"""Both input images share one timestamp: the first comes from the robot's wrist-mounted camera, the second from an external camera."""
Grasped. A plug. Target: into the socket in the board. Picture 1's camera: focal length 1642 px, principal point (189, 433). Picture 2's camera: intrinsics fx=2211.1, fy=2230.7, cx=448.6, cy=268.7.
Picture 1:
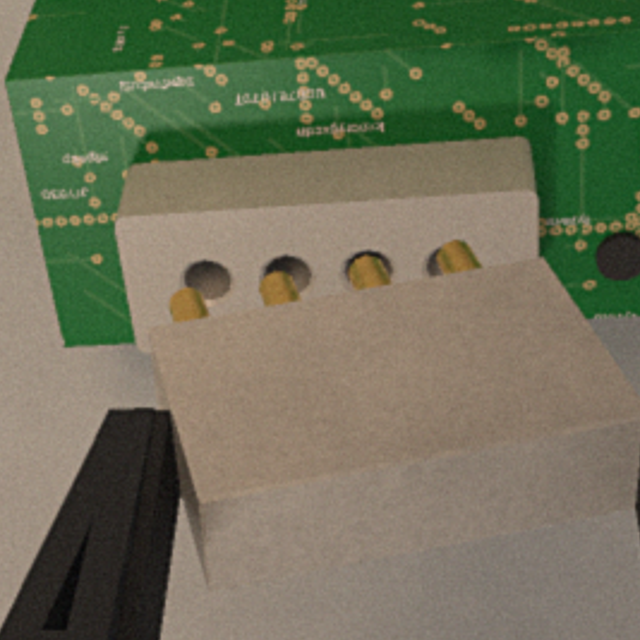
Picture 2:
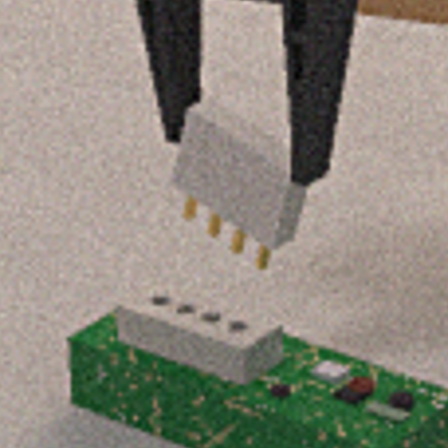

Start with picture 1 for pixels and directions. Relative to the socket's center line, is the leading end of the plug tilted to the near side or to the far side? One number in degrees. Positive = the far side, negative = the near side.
3

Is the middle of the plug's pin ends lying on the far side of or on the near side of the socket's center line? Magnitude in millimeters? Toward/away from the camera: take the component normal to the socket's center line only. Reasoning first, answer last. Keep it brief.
Picture 1: leading end at (321, 279), socket at (327, 276)
Picture 2: leading end at (224, 241), socket at (198, 312)
Let g be the gap along the axis, d the offset away from picture 1's camera, and s the offset to the right in picture 1
s ≈ -0.6 mm
In picture 1 it looks 0.3 mm out along the axis: 0.56 g + 0.83 d = 0.3
In picture 2 it looks 17.3 mm out along the axis: 0.88 g - 0.32 d - 0.34 s = 17.3
Solving: g = 15.7 mm, d = -10.2 mm
Answer: near side, 10.2 mm

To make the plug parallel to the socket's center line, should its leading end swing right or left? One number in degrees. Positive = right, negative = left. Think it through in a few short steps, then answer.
Leading end at (321, 279)
30 mm back along its center line: (421, 491)
If it were straight, that would be at (308, 509)
The difference has a component of 111.6 px right
At about 13.77 px/mm, that's 111.6 / 13.77 = 8.1 mm
Its rear end leans asin(8.1 / 30) = 16° that way, so its leading end points left
Answer: 16

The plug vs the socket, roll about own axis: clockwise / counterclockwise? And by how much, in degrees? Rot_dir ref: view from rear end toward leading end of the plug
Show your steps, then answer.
Across its leading end, its midline runs from (170, 306) to (469, 252)
Matched to the socket, that would run from (171, 311) to (469, 247)
So it's rolled about 2° clockwise
Answer: clockwise, 2°
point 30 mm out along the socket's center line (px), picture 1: (318, 475)
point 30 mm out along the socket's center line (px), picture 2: (195, 202)
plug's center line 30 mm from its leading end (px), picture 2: (249, 140)
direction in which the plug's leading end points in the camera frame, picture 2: [-0.26, 0.79, 0.55]
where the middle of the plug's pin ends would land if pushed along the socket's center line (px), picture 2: (226, 297)
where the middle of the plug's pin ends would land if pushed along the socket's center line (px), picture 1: (326, 186)

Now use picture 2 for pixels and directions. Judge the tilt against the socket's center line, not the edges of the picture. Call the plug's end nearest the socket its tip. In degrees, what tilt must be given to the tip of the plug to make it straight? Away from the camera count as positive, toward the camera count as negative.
-10°

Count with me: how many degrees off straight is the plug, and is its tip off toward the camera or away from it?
10 degrees, away from the camera.
